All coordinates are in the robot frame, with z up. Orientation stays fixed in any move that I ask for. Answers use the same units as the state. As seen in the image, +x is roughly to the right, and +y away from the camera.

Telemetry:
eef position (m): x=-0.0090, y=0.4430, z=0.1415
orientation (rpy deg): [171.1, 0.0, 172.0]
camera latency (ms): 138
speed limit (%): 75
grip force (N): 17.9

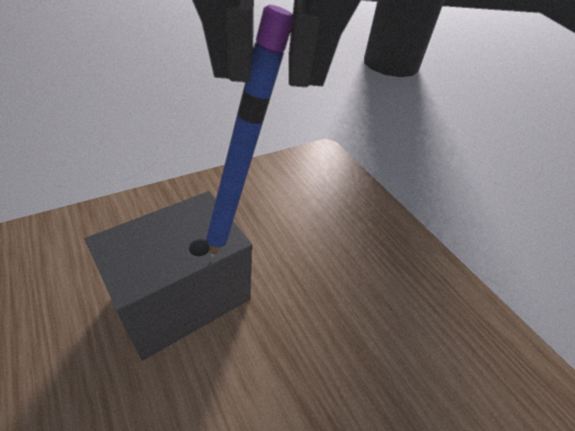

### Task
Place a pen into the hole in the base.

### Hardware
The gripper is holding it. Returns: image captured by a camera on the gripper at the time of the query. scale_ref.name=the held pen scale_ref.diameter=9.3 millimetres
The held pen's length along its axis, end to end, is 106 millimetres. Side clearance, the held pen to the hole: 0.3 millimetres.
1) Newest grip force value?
17.9 N
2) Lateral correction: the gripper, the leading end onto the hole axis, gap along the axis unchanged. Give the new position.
x=-0.0151, y=0.4497, z=0.1415
